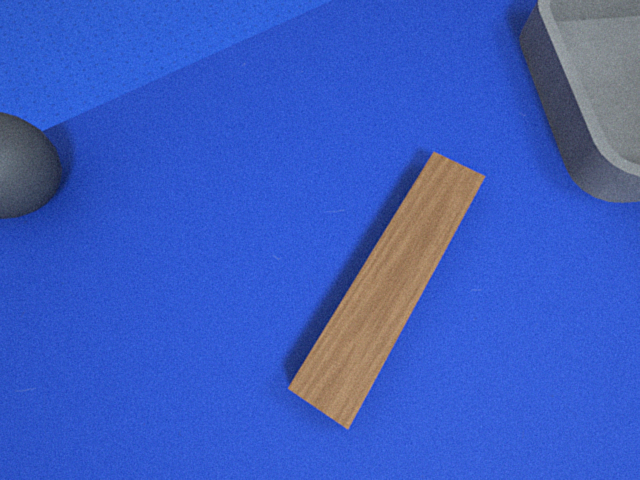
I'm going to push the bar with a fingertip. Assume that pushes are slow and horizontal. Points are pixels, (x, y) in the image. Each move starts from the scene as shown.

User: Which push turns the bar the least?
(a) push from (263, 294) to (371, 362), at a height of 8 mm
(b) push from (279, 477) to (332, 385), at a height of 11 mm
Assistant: (b)

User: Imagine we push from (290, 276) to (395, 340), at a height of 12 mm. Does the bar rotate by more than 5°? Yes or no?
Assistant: Yes

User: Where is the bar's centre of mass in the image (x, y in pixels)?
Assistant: (394, 276)
